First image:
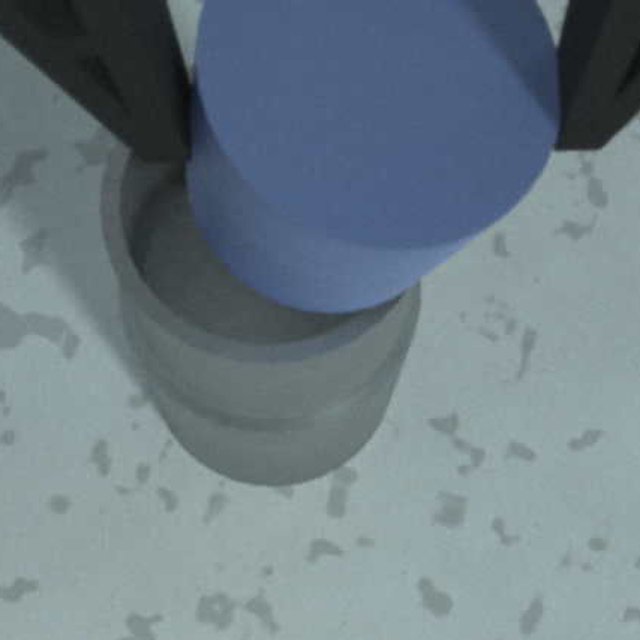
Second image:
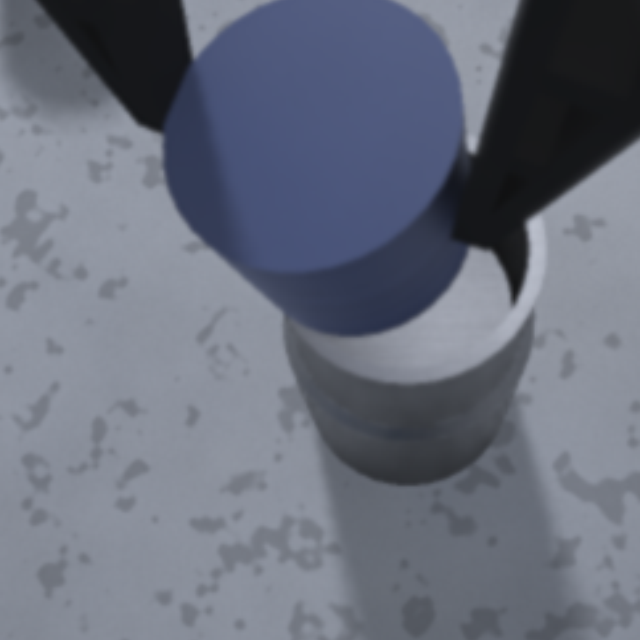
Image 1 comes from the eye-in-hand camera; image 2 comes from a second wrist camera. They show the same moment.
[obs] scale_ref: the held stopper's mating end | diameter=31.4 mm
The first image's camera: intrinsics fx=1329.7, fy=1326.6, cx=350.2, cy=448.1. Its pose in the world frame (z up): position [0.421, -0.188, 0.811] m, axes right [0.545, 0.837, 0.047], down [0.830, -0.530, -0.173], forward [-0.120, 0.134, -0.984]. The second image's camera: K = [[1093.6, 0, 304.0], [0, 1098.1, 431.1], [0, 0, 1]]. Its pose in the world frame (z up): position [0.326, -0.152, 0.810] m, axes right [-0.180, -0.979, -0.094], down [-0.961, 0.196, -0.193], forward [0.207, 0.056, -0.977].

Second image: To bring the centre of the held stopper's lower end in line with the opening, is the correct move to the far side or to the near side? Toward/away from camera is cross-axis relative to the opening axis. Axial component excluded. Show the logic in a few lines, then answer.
The second image: leading end at [359, 229], opening at [406, 249]
The first image: leading end at [323, 181], opening at [266, 202]
Let g be the gap along the axis, d the offset away from the second image's camera, and s the offset to the right in the second image
s ≈ -5.9 mm
In the second image it looks 2.7 mm out along the axis: 0.35 g + 0.94 d + 0.05 s = 2.7
In the first image it looks 2.1 mm out along the axis: 0.35 g - 0.87 d - 0.36 s = 2.1
Solving: g = 4.1 mm, d = 1.7 mm
So: Near side

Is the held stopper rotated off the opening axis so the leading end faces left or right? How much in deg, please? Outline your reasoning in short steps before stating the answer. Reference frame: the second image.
Leading end at [359, 229]
20 mm back along its center line: [321, 154]
If it were straight, that would be at [351, 162]
The difference has a component of 29.6 px left
At about 8.97 px/mm, that's 29.6 / 8.97 = 3.3 mm
Its back end leans asin(3.3 / 20) = 9° that way, so its leading end points right
So: 9° right

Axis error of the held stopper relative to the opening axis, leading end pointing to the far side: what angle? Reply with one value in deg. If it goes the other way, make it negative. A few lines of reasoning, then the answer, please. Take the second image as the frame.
Leading end at [359, 229]
20 mm back along its center line: [321, 154]
If it were straight, that would be at [351, 162]
The difference has a component of 11.3 px to the far side
At about 8.38 px/mm, that's 11.3 / 8.38 = 1.3 mm
Its back end leans asin(1.3 / 20) = 4° that way, so its leading end points to the near side
So: -4
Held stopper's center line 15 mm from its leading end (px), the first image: [355, 123]
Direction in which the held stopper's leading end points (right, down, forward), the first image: [-0.22, 0.18, 0.96]
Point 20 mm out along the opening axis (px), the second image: [406, 187]
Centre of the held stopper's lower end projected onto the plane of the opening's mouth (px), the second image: [361, 241]
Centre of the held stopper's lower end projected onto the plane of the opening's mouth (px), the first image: [322, 194]
